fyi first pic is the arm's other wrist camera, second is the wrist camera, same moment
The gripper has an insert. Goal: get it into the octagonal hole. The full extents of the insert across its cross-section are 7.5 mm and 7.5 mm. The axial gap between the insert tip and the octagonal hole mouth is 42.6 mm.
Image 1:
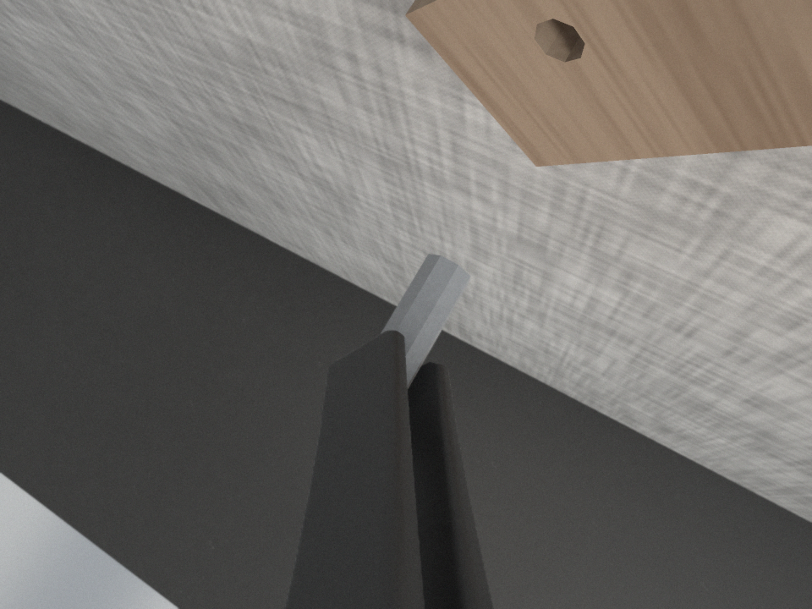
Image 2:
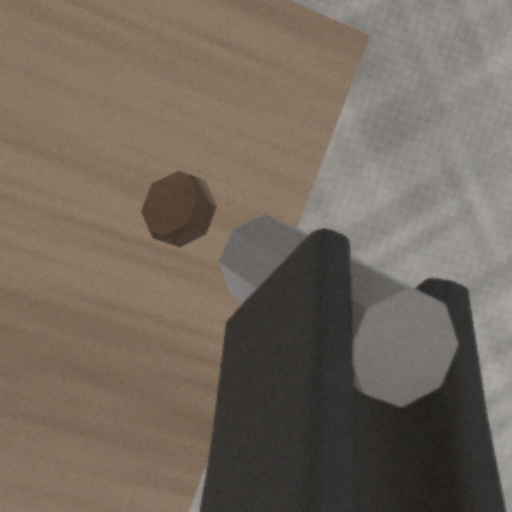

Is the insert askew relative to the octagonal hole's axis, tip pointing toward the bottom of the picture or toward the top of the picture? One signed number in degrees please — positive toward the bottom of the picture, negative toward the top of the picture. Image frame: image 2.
0
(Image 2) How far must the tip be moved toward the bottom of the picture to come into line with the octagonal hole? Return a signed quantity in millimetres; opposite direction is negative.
2.8
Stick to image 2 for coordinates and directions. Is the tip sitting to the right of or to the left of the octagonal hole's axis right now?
Left
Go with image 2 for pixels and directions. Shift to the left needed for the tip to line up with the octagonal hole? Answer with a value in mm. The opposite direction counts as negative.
-3.9
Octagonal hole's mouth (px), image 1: (559, 41)
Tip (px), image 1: (449, 267)
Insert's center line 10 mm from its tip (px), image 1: (417, 321)
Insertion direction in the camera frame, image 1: [0.50, -0.84, 0.20]
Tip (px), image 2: (263, 260)
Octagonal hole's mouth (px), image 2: (179, 209)
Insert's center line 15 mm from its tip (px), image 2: (326, 299)
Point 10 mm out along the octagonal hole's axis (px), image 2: (202, 223)
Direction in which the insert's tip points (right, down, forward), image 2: [-0.41, -0.14, 0.90]
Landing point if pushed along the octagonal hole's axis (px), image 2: (146, 188)
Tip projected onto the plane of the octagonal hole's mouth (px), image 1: (568, 62)
